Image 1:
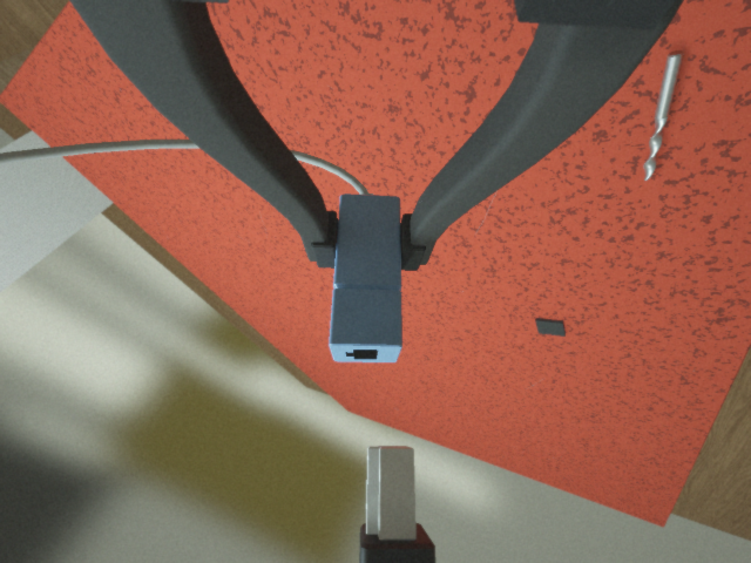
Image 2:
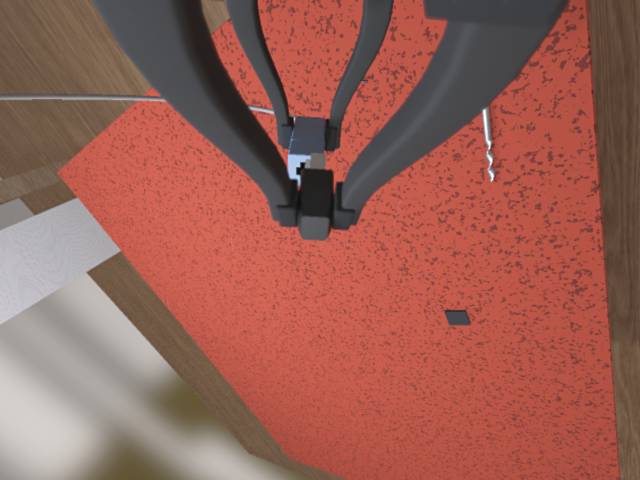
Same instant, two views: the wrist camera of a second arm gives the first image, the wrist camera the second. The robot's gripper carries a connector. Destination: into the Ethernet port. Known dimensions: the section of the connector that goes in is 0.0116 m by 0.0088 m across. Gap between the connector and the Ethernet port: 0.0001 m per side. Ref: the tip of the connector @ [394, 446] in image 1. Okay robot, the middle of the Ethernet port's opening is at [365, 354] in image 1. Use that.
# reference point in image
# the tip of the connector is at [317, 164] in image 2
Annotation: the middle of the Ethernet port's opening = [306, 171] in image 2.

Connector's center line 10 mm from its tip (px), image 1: [394, 502]
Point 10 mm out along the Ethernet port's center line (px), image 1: [364, 390]
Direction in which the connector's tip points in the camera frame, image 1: [0.01, -0.92, 0.38]
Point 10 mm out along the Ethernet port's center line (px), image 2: [305, 181]
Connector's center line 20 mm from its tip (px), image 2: [316, 191]
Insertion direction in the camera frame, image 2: [0.01, -0.71, 0.70]
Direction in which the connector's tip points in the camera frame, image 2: [0.01, -0.74, 0.67]
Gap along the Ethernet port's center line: 24 mm
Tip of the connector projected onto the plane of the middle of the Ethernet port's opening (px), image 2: [319, 139]
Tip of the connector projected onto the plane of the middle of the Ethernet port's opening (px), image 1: [393, 336]

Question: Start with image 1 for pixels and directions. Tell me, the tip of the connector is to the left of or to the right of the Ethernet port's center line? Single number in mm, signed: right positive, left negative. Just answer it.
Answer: +7

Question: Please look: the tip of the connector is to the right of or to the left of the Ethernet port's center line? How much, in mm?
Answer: 7 mm right

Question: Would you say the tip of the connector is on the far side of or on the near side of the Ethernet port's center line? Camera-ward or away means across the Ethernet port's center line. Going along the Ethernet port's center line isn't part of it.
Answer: Near side

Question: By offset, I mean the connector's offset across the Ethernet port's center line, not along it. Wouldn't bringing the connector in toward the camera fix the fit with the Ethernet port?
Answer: No

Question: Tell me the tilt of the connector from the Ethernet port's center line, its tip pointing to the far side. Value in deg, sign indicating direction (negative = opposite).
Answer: -2

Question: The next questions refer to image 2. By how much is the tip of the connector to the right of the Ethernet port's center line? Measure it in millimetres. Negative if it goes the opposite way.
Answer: +6

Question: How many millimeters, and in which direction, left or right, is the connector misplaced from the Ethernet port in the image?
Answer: 6 mm, right

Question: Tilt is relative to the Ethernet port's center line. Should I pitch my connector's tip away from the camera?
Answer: Yes.
